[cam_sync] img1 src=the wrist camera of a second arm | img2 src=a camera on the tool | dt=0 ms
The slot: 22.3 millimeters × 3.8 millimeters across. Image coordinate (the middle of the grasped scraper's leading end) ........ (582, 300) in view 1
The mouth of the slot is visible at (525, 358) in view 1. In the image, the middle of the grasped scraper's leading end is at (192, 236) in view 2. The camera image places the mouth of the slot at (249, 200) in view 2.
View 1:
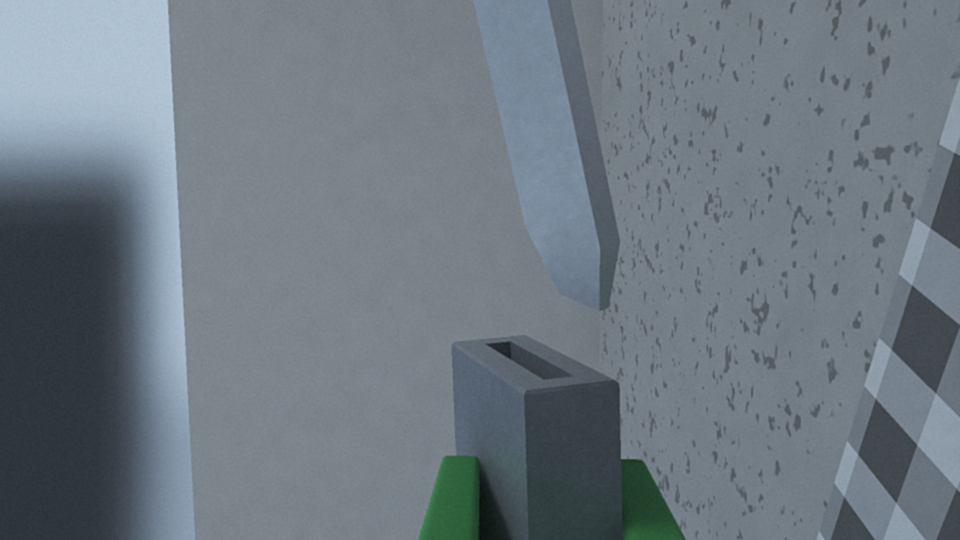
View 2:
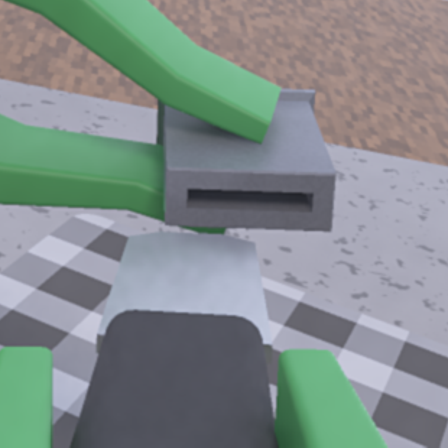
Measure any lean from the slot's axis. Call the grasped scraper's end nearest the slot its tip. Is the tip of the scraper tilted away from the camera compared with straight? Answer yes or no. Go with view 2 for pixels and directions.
yes

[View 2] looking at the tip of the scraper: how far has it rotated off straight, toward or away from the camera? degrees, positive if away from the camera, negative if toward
+13°

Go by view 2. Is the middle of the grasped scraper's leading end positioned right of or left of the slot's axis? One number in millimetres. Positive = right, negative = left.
-10.7

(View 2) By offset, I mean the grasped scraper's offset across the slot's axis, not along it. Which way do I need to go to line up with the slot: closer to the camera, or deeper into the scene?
Closer to the camera.

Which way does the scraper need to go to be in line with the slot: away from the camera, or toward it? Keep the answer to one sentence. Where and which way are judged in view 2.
It needs to go toward the camera.

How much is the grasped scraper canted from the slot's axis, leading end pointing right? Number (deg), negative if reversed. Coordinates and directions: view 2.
1
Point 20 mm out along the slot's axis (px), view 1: (520, 199)
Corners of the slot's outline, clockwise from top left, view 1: (484, 343), (510, 341), (574, 376), (543, 379)
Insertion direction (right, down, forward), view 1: [0.04, 0.99, 0.11]
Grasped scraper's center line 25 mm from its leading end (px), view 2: (189, 269)
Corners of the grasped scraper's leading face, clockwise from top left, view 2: (160, 231), (223, 234), (223, 241), (160, 238)
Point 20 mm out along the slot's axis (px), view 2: (258, 248)
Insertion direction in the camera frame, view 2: [0.07, -0.28, 0.96]
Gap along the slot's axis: 8.5 mm
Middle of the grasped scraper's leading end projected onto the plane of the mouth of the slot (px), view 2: (190, 216)
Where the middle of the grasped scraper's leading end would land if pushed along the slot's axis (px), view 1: (584, 373)

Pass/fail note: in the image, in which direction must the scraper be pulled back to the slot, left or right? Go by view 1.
Left

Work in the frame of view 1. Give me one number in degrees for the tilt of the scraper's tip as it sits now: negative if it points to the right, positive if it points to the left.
-11°

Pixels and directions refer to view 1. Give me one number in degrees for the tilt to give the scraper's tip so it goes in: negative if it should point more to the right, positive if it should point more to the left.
+11°
